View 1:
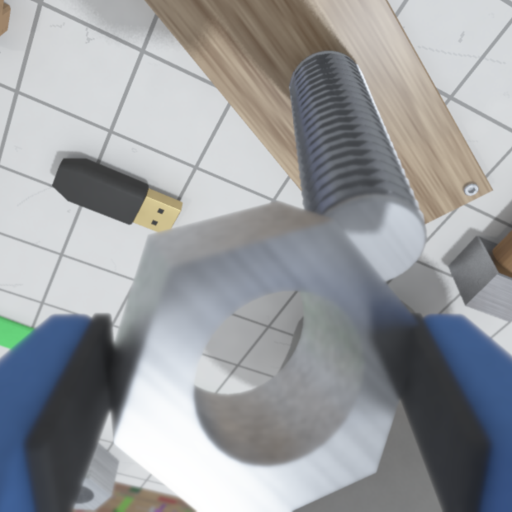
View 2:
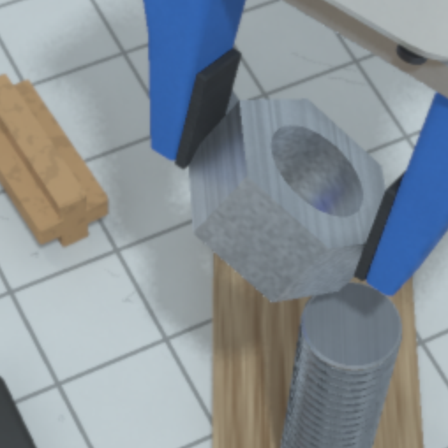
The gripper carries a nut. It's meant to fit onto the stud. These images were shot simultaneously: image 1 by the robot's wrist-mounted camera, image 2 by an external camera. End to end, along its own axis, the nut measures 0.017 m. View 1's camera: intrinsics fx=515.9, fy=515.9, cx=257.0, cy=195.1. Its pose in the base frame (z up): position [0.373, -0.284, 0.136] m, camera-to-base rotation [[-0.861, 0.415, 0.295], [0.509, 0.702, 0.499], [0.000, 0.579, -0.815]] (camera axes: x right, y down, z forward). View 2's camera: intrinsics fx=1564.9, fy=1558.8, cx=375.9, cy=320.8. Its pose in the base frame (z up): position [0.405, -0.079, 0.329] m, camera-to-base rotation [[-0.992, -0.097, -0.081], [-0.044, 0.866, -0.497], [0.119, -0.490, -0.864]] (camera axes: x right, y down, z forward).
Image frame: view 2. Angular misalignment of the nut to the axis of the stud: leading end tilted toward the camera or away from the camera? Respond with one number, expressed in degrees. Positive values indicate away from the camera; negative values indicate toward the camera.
-17

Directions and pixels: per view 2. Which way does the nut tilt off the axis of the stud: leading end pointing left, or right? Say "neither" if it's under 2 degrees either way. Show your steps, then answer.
Leading end at (263, 226)
10 mm back along its center line: (294, 193)
If it were straight, that would be at (266, 195)
The difference has a component of 27.6 px right
At about 5.6 px/mm, that's 27.6 / 5.6 = 4.9 mm
Its back end leans asin(4.9 / 10) = 29° that way, so its leading end points left
Answer: left

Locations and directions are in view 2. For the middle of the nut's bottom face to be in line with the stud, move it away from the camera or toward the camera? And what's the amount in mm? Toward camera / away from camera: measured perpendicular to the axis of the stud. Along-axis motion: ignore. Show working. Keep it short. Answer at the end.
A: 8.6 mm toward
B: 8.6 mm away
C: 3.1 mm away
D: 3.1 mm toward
View 2: leading end at (263, 226), stud at (352, 323)
View 1: leading end at (238, 325), stud at (368, 245)
Let g be the gap along the axis, d the offset away from view 2's camera, and s the offset to the right in view 2
s ≈ -19.3 mm
In view 2 it looks 14.2 mm out along the axis: 0.5 g + 0.86 d + 0.06 s = 14.2
In view 1 it looks 6.6 mm out along the axis: 0.67 g - 0.73 d - 0.11 s = 6.6
Solving: g = 16.0 mm, d = 8.6 mm
Answer: A

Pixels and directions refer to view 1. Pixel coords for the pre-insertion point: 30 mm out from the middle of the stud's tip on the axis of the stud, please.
(413, 413)

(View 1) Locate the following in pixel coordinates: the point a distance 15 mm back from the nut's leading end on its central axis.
(276, 371)

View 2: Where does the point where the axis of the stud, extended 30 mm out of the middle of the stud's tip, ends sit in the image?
(370, 239)

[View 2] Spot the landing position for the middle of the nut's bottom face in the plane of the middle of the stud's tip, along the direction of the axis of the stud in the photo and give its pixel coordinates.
(258, 270)

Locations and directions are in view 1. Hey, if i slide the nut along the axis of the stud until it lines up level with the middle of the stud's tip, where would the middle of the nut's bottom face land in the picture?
(241, 250)
